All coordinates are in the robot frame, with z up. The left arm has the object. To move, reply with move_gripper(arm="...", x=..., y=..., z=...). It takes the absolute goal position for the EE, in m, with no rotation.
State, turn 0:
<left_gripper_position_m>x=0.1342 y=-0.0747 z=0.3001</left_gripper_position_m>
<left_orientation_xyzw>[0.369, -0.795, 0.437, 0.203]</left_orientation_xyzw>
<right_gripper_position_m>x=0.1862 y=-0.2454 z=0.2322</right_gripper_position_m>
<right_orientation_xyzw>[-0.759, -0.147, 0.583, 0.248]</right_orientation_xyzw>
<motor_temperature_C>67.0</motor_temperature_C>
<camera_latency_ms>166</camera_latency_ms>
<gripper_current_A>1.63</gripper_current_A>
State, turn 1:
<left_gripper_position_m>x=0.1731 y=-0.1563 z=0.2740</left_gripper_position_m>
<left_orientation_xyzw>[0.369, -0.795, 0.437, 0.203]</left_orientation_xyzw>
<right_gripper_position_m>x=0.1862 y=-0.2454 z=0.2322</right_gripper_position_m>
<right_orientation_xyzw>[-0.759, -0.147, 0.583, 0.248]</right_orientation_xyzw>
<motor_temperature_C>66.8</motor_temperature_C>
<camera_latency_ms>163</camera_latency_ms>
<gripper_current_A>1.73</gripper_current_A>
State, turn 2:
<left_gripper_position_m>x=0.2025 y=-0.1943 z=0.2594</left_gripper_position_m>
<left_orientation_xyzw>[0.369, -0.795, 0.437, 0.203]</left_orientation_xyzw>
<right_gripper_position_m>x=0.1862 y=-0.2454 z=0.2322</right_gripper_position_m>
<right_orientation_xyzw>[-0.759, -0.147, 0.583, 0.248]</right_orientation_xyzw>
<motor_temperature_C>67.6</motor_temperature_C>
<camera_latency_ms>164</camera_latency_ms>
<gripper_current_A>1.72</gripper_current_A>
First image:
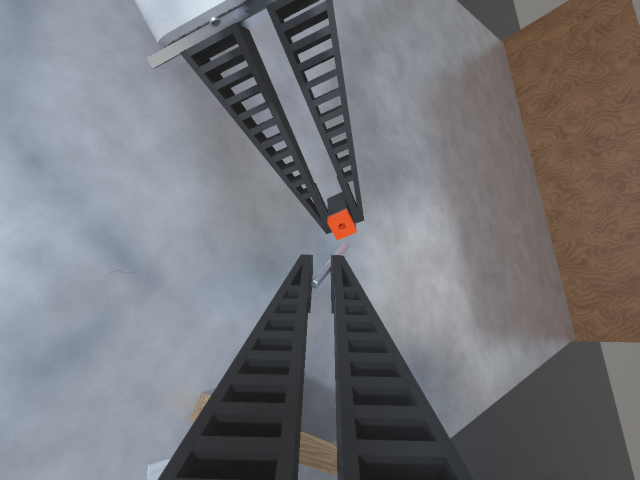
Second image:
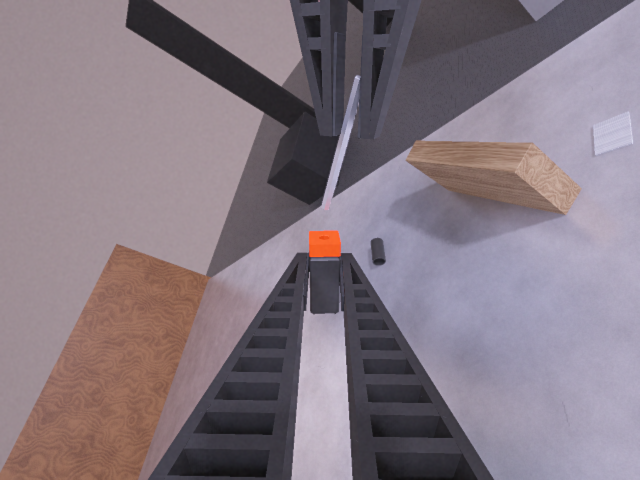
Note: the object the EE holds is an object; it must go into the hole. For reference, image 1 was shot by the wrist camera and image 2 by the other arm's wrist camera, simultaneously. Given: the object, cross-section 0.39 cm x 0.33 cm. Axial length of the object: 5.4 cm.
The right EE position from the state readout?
x=0.1862 y=-0.2454 z=0.2322
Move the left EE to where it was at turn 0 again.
move_gripper(arm="left", x=0.1342, y=-0.0747, z=0.3001)
